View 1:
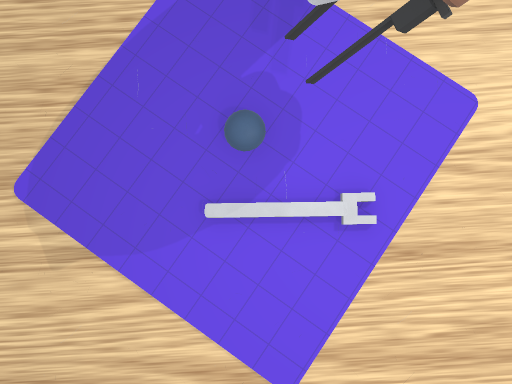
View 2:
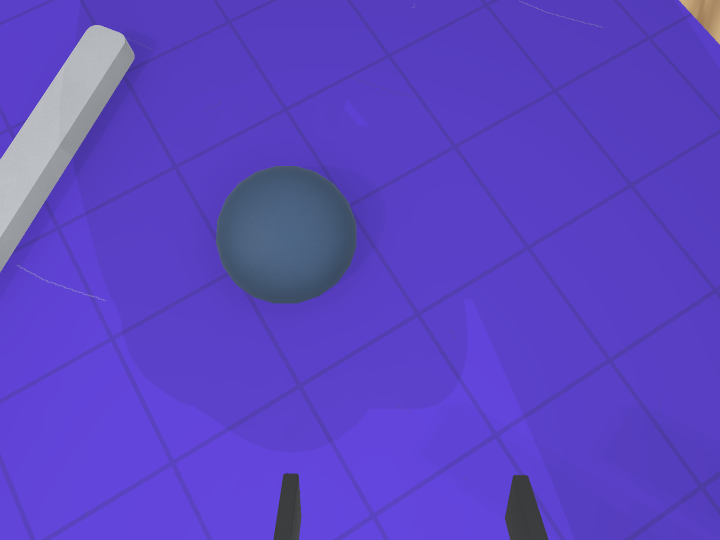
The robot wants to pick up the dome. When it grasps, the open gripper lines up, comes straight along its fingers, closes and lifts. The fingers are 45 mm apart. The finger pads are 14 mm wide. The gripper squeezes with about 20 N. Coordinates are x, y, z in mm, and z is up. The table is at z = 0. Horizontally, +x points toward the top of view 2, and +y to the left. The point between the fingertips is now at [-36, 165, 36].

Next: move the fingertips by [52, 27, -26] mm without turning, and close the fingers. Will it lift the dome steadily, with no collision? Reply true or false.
false

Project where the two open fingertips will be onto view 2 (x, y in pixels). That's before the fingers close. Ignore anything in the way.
[219, 289] and [376, 290]
